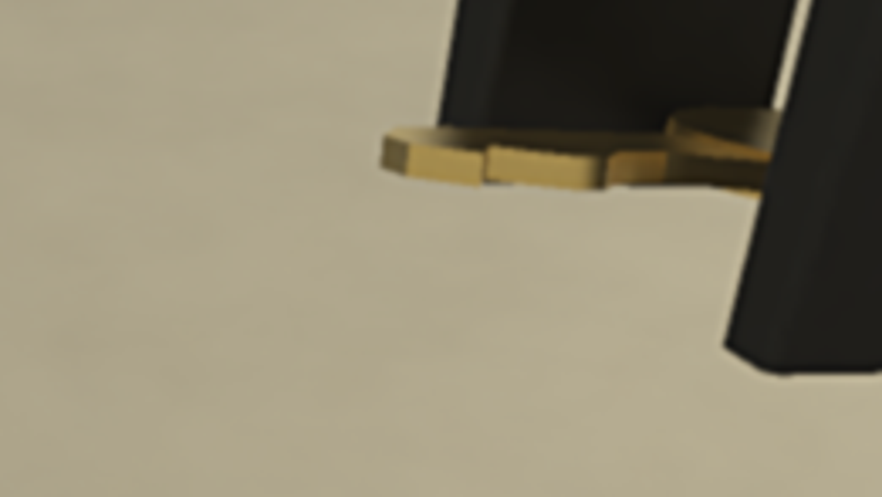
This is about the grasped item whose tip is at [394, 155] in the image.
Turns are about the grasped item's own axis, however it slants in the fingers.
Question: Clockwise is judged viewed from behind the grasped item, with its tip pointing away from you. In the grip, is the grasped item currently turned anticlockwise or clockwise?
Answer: clockwise
